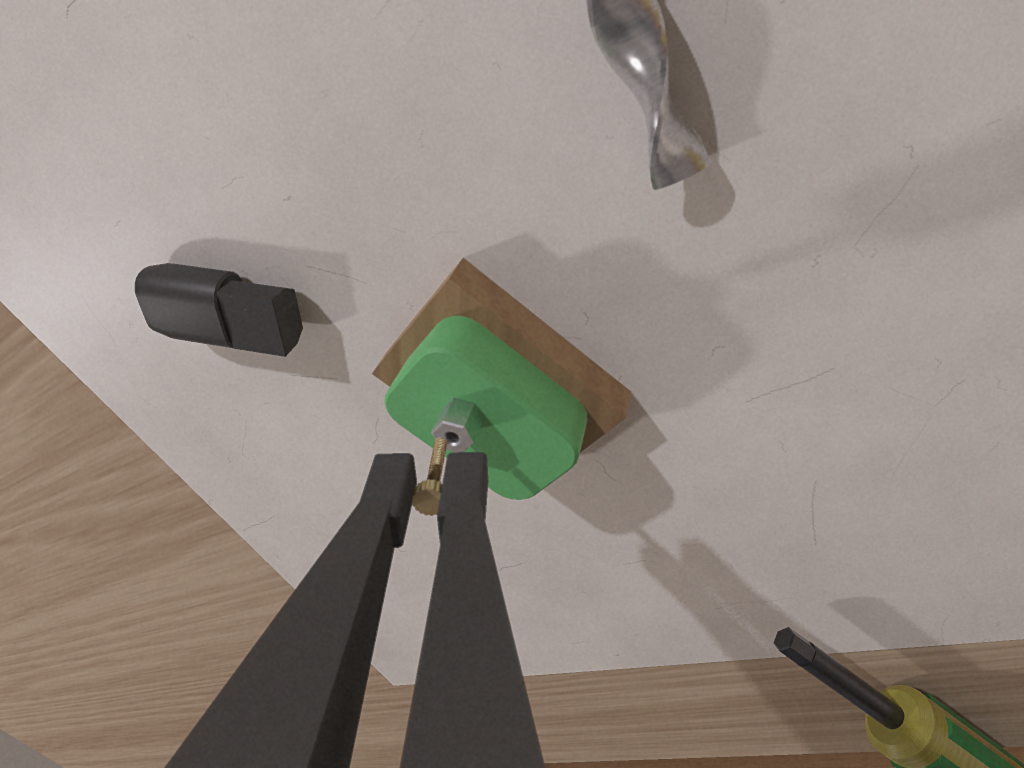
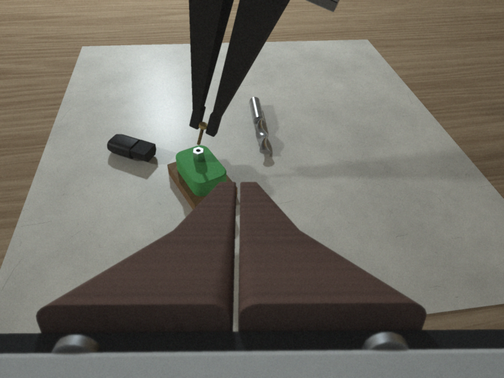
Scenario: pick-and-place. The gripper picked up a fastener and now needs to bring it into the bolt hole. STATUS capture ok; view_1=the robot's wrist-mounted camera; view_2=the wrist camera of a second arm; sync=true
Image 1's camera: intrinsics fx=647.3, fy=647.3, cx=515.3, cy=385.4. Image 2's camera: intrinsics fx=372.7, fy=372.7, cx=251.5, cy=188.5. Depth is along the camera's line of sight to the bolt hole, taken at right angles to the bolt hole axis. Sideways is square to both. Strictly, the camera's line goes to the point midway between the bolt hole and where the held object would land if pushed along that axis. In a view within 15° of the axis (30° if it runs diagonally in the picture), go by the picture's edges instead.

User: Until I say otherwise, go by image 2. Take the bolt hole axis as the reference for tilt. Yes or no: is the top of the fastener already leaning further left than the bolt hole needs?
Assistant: no
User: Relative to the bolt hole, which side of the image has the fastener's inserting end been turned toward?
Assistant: Left
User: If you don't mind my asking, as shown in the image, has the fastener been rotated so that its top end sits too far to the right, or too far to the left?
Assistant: Its top end sits 14.8° too far to the right.
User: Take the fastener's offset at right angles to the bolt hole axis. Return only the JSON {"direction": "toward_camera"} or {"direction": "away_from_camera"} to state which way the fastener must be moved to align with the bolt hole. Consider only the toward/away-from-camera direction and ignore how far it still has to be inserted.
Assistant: {"direction": "toward_camera"}
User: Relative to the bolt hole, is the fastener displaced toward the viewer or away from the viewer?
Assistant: Away from the viewer
